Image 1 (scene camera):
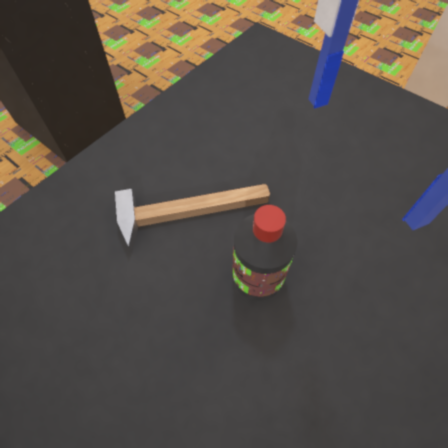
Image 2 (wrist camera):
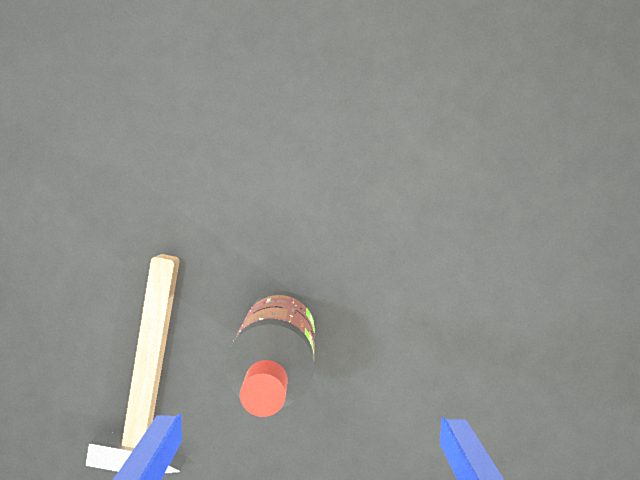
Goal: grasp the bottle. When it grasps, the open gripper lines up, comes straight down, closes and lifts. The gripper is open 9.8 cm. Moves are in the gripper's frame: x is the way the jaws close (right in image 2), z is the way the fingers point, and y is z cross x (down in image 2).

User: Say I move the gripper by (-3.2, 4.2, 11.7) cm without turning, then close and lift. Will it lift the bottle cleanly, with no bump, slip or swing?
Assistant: Yes

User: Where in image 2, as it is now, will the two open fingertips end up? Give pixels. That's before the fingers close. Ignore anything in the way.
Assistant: (190, 385) and (338, 388)

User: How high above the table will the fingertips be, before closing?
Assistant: 11.6 cm
